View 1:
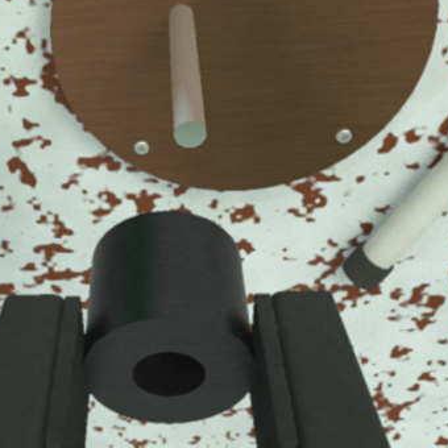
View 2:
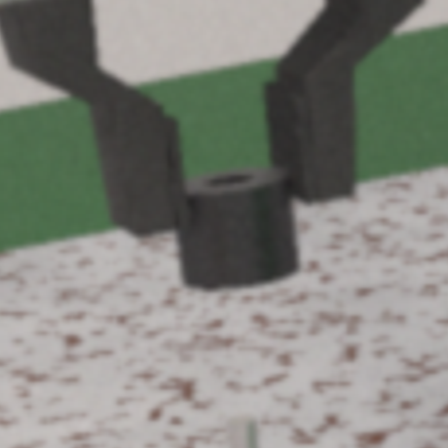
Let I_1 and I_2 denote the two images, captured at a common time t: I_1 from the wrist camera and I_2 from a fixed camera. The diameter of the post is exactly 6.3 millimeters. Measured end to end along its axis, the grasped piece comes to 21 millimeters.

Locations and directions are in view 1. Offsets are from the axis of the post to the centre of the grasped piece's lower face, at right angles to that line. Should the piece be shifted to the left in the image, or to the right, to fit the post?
It should be shifted to the right.
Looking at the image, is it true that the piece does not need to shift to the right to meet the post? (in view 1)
No
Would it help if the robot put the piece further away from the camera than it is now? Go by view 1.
No
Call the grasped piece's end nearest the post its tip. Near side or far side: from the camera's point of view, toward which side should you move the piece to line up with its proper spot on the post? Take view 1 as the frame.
Near side
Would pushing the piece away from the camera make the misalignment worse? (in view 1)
Yes
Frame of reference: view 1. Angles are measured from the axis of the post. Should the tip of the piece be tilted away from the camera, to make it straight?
Yes
